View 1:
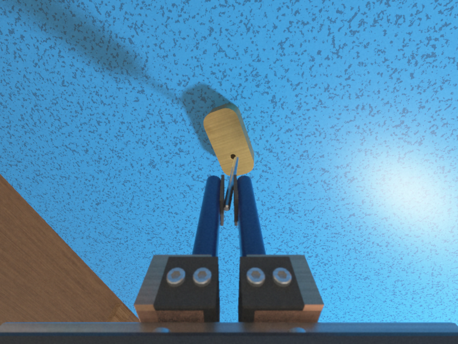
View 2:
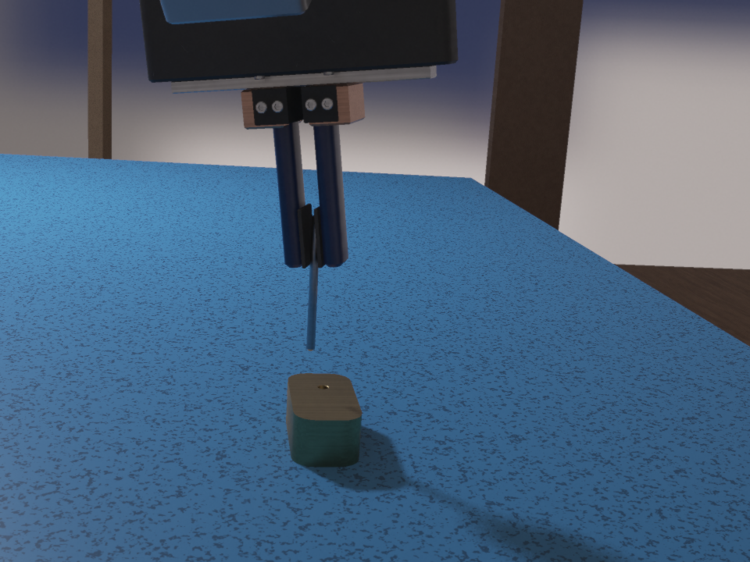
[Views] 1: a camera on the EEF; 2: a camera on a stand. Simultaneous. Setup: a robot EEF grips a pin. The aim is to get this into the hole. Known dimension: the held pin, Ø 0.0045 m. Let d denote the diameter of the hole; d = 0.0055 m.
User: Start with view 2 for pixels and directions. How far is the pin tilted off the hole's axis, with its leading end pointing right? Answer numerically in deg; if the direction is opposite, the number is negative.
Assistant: 0
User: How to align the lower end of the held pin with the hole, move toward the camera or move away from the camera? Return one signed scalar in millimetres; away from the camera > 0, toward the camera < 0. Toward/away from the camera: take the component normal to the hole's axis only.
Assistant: 7.3
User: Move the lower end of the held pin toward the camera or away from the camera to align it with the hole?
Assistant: Away
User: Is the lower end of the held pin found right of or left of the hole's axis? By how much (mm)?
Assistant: Left, 7.6 mm
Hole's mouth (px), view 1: (233,156)
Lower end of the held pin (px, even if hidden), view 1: (236,158)
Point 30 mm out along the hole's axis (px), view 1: (229,171)
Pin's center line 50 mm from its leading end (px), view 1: (230,189)
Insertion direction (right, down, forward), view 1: [0.12, -0.48, 0.87]
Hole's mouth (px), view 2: (323,387)
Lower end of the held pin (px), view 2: (310,349)
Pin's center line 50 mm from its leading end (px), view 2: (314,255)
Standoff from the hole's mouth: 22.4 mm
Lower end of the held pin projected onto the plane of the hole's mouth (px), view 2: (308,391)
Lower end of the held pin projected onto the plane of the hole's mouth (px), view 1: (238,148)
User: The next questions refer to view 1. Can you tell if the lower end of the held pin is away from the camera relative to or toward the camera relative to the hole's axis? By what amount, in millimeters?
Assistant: Toward, 9.9 mm
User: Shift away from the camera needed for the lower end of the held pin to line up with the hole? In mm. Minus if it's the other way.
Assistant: 9.9
